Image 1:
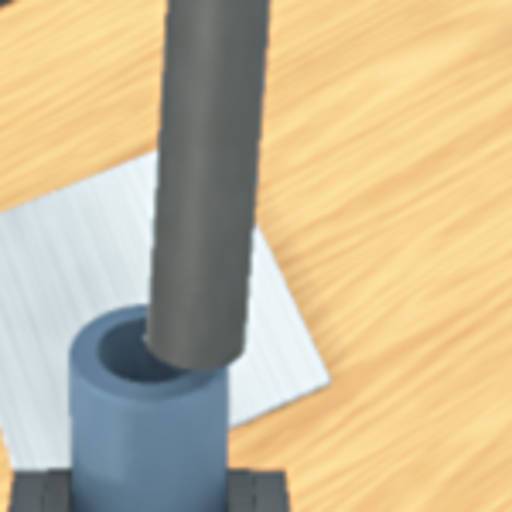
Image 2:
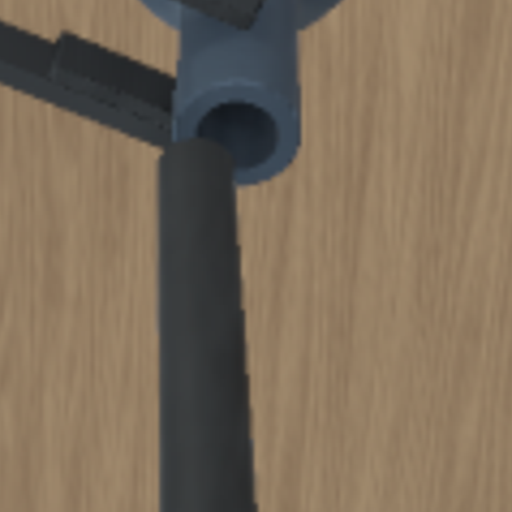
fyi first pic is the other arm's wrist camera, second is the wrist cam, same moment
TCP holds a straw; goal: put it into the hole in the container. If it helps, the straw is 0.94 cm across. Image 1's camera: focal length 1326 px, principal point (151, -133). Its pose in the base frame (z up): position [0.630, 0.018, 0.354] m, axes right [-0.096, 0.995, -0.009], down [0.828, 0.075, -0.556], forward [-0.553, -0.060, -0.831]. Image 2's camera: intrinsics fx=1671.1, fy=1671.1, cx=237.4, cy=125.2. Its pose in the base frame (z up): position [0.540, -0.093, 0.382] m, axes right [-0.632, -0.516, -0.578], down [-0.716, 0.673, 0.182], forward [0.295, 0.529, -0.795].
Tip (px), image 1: (196, 341)
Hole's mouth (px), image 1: (149, 349)
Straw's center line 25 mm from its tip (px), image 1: (213, 85)
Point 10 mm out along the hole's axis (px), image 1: (149, 257)
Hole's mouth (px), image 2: (237, 136)
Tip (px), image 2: (195, 168)
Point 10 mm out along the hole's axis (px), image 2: (236, 185)
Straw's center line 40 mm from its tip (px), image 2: (205, 426)
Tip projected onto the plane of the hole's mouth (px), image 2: (196, 152)
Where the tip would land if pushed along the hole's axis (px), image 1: (195, 372)
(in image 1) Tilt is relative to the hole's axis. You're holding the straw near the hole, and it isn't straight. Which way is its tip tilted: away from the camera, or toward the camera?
toward
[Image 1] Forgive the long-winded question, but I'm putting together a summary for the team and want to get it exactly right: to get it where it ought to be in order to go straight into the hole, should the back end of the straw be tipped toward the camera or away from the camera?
Toward
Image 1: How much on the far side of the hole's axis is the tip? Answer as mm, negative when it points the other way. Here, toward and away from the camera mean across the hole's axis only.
-3
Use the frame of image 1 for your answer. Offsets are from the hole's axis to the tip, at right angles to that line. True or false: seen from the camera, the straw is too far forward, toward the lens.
True
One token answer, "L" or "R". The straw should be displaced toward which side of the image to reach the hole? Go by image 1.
L
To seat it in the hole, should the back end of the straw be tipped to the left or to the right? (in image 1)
left
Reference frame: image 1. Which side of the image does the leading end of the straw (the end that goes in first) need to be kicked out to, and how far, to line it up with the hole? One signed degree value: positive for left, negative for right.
-3°
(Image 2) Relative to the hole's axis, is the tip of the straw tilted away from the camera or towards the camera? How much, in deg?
Towards, 5 degrees
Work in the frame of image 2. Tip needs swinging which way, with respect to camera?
Away from the camera.
